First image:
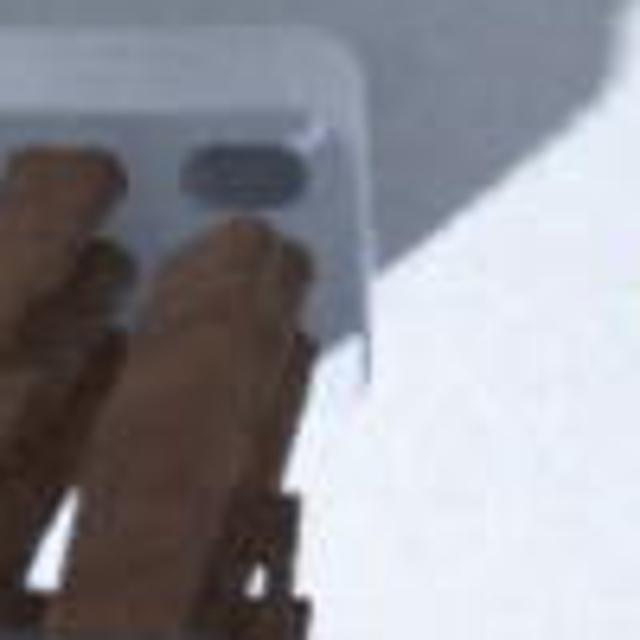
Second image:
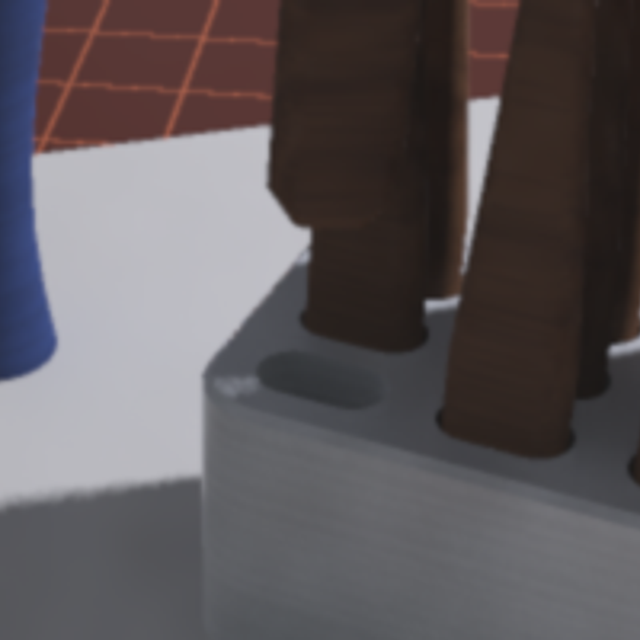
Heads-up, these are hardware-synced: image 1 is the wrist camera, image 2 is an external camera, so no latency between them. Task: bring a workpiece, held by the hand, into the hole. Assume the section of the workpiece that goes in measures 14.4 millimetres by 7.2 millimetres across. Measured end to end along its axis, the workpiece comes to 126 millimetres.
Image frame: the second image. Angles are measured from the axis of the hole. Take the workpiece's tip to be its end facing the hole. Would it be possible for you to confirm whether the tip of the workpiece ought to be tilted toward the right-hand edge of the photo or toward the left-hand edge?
It ought to be tilted toward the right-hand edge.

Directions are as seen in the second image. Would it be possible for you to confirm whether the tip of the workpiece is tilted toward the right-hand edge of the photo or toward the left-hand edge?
It is tilted toward the left-hand edge.

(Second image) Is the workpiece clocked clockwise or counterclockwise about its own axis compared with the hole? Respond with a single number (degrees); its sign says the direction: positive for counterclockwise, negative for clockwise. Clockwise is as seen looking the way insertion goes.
+31

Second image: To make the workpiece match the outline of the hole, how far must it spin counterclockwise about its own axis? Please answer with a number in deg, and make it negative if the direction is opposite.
-31

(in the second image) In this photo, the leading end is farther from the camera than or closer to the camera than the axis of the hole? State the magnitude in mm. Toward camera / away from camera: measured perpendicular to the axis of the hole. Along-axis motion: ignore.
closer, 0.1 mm
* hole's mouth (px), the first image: [243, 177]
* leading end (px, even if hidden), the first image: [224, 243]
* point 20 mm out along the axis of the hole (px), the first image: [225, 241]
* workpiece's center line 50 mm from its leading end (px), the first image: [143, 522]
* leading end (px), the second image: [330, 219]
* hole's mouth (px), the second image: [321, 379]
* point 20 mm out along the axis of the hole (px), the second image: [329, 223]
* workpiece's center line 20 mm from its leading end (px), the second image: [347, 37]
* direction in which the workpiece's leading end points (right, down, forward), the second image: [-0.01, 0.73, 0.69]
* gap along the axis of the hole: 20.4 mm
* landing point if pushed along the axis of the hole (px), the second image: [322, 379]
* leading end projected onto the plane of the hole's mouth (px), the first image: [242, 177]

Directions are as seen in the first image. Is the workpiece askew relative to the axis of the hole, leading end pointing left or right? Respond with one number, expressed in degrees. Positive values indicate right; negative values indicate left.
0

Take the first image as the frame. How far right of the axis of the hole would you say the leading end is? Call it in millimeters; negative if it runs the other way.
-0.1
